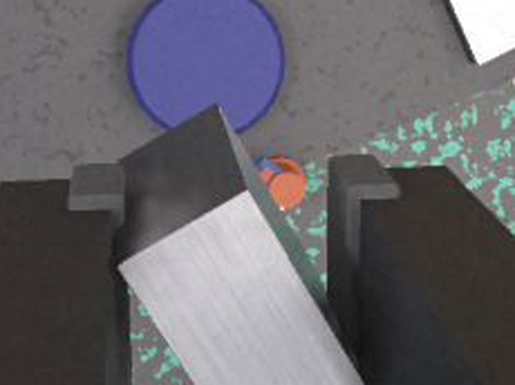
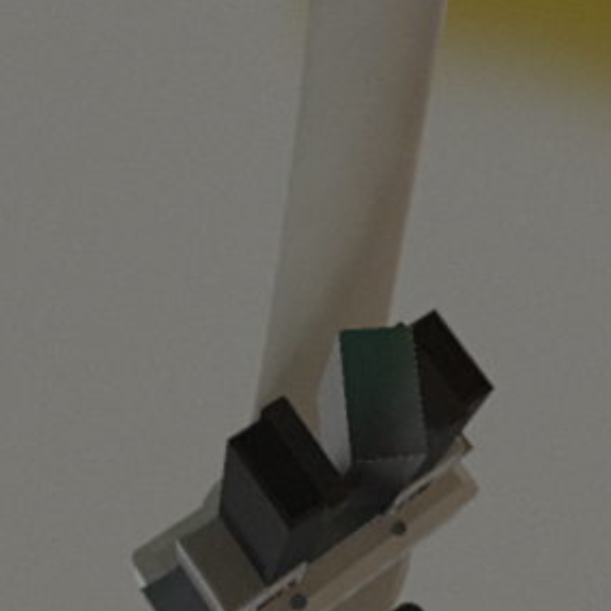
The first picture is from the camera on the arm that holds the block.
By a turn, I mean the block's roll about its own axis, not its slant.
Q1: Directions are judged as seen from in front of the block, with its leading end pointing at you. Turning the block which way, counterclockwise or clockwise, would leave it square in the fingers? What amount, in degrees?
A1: Counterclockwise, 29°
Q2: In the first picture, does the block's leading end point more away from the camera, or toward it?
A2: Away
